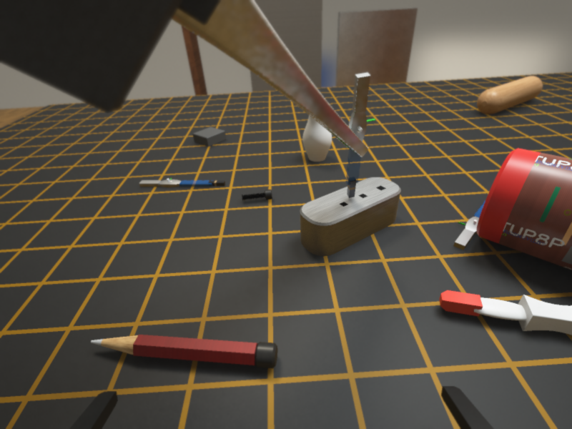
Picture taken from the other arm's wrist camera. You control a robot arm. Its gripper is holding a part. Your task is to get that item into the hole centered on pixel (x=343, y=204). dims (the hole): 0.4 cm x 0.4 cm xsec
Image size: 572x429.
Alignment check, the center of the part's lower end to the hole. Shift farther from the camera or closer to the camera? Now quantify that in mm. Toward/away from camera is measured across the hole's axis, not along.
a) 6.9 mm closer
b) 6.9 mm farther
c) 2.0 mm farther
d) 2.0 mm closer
a

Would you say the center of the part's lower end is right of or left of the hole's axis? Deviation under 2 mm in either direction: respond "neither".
Right

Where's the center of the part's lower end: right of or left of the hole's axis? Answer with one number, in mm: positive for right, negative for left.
+3.8

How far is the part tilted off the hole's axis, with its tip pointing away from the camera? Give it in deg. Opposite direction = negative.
+13

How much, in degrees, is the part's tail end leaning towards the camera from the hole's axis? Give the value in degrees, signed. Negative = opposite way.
+13

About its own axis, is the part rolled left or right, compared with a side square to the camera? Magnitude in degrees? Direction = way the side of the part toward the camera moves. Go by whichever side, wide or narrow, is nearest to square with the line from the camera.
Hard to tell from this view: probably between 12° left and 60° right. I'd look again from closer, or from another side.

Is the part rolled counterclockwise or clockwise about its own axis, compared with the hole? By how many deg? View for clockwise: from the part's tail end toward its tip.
Unclear from this view: somewhere between 59° clockwise and 13° counterclockwise. A closer look or another angle would help.

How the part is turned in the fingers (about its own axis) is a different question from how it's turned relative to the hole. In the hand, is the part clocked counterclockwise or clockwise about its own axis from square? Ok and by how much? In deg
Hard to tell from this view: somewhere between 40° clockwise and 32° counterclockwise. I'd look again from closer, or from another side.
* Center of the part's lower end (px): [350, 195]
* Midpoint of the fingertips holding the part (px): [357, 147]
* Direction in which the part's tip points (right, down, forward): [0.08, 0.68, 0.73]
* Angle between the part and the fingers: 40°
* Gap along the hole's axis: 2.3 mm
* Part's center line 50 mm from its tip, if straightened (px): [356, 115]
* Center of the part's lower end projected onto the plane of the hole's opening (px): [350, 198]
